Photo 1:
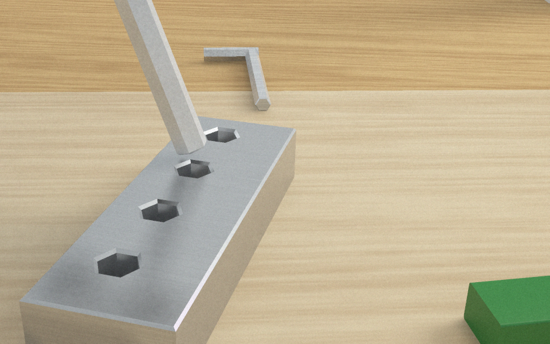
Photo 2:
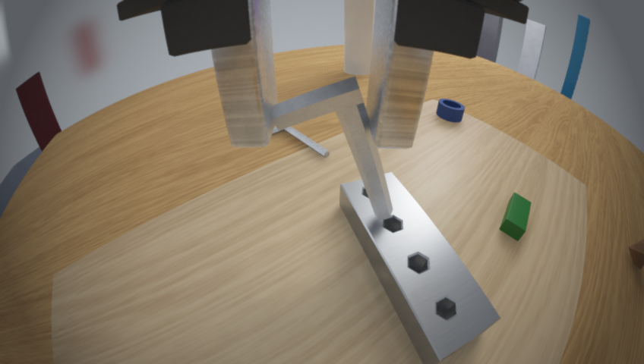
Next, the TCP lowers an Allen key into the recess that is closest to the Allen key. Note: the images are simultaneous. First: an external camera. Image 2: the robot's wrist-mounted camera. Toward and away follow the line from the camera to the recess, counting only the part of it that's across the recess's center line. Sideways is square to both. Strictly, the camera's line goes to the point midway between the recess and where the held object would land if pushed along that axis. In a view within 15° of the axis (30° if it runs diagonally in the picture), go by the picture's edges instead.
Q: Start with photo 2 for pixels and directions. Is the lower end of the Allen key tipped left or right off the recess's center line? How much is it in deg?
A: 15.6° right
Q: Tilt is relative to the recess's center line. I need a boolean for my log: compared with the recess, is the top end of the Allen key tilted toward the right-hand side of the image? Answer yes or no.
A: no
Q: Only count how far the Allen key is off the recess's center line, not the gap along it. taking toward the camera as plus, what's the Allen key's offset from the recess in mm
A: -3 mm
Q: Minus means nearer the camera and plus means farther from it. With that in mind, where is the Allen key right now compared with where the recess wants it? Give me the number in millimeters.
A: +3 mm
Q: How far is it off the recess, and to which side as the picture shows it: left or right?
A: 6 mm to the left
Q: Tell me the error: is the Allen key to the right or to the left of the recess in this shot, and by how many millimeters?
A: To the left, 6 millimeters
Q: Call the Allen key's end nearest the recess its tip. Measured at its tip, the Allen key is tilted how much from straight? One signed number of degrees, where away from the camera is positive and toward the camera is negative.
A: +14.0°
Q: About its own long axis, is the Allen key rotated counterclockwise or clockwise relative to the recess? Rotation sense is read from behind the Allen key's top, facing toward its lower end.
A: clockwise
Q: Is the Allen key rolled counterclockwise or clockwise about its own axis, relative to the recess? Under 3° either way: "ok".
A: clockwise
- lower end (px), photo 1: (192, 148)
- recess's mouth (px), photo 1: (193, 168)
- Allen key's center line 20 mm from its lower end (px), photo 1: (167, 87)
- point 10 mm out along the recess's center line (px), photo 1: (193, 137)
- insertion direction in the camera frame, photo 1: [-0.03, 0.89, 0.45]
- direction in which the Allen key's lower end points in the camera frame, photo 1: [0.32, 0.88, 0.35]
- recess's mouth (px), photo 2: (393, 223)
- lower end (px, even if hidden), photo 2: (384, 212)
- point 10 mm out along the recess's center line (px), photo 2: (396, 210)
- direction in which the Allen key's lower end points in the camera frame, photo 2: [0.36, 0.63, 0.69]
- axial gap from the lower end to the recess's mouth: 3 mm
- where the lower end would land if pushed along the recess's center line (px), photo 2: (383, 216)
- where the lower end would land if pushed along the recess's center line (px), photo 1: (192, 158)
